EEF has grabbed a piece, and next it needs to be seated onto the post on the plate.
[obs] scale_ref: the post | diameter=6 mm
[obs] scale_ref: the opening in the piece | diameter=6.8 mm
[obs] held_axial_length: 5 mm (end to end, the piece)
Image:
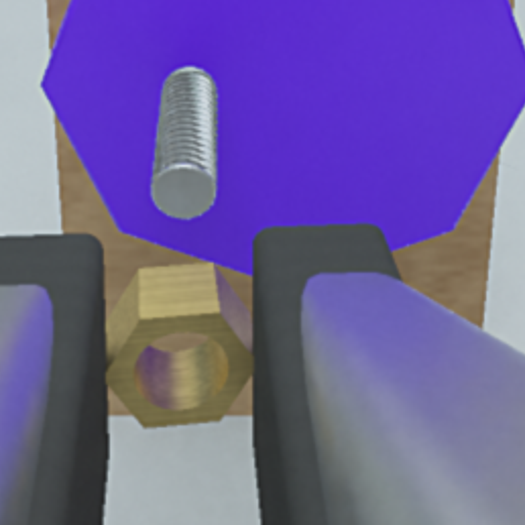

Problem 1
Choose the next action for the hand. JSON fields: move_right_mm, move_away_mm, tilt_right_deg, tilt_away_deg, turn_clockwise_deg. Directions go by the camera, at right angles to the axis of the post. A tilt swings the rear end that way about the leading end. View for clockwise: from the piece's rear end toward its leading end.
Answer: {"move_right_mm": -0.1, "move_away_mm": -1.3, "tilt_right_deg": -6, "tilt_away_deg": 2, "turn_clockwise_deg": 0}

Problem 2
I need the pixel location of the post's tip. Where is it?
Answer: (183, 192)

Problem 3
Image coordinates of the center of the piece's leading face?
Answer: (177, 315)

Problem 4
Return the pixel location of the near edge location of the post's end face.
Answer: (185, 165)

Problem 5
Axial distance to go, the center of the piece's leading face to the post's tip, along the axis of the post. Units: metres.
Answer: 0.0123 m

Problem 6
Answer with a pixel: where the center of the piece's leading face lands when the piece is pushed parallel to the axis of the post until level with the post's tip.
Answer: (183, 205)

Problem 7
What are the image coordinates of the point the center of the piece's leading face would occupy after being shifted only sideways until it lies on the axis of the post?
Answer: (177, 301)

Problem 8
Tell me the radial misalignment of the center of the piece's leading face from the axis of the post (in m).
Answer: 0.0013
